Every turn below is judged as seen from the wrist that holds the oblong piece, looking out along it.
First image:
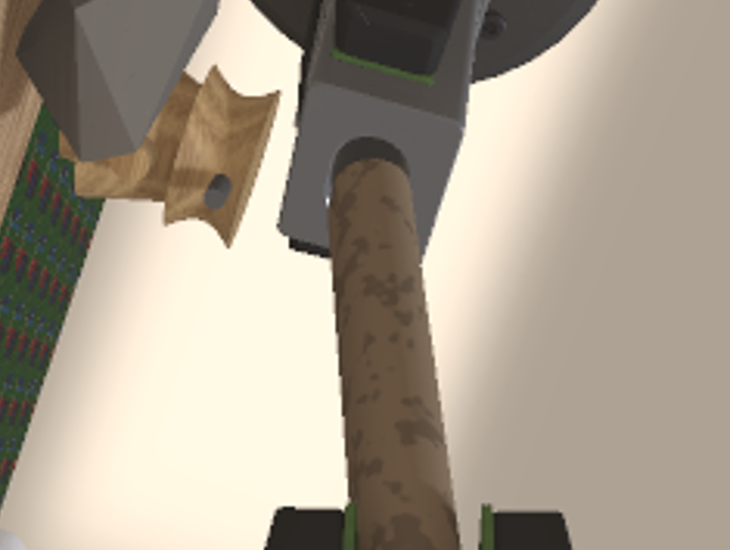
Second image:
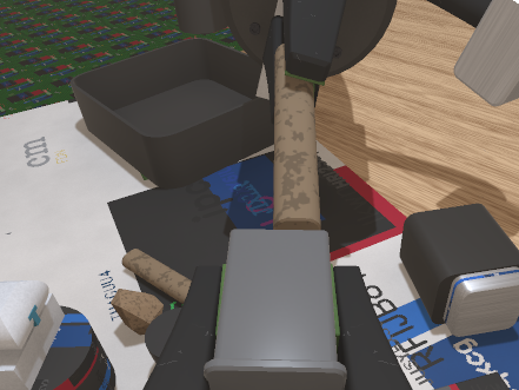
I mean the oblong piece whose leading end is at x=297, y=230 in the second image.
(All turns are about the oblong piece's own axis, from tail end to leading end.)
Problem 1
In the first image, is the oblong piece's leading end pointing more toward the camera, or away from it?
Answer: Away
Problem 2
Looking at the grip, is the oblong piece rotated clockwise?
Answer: Yes
